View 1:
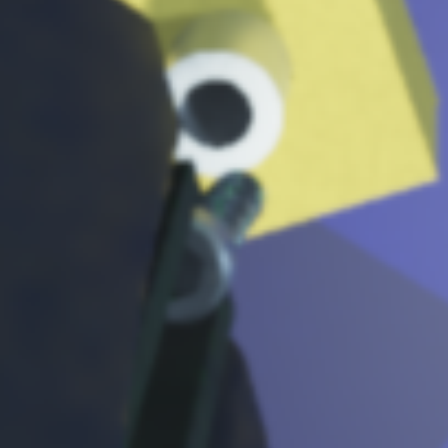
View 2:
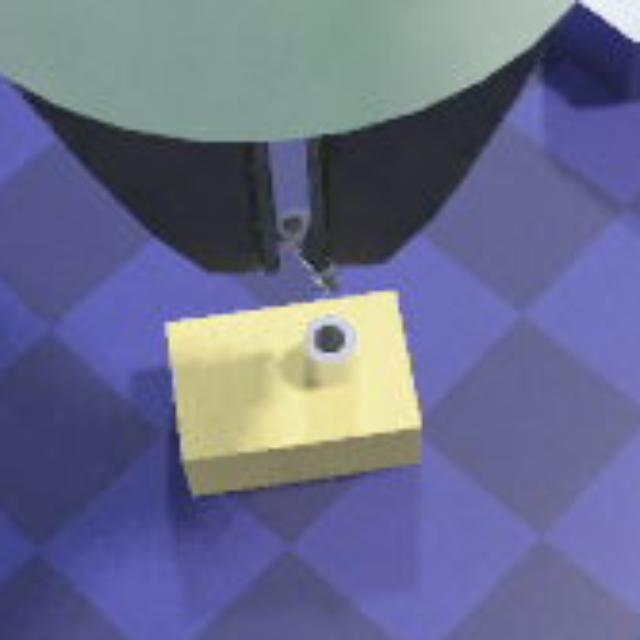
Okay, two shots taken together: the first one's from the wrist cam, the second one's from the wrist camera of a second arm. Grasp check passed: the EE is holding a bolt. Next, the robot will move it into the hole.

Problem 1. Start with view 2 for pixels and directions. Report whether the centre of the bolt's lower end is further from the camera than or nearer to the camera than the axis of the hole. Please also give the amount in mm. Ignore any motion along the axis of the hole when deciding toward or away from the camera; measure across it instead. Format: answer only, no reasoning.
Further, 2.3 mm
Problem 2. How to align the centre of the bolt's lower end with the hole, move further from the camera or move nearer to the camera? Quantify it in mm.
Nearer, 2.3 mm
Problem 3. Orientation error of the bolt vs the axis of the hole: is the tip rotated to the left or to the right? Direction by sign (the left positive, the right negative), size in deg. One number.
-14
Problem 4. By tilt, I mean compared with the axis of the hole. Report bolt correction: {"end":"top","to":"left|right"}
{"end":"top","to":"right"}
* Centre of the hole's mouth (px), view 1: [216, 114]
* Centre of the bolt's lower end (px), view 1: [238, 197]
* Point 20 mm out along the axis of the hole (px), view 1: [167, 279]
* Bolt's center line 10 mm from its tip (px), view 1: [202, 238]
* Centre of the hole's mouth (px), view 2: [329, 339]
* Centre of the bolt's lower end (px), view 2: [329, 284]
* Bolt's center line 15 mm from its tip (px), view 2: [295, 230]
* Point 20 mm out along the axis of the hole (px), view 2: [324, 267]
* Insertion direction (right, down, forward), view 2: [0.02, 0.61, 0.79]
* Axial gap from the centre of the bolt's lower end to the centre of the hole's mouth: 11.2 mm
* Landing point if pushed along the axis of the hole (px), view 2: [331, 323]
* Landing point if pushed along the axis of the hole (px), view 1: [258, 112]
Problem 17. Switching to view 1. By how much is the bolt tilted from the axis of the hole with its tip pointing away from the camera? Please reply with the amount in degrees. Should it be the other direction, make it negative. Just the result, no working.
+12
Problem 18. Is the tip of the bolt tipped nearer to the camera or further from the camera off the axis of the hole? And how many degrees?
Further, 12 degrees
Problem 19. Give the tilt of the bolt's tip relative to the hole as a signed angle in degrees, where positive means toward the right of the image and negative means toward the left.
+7°
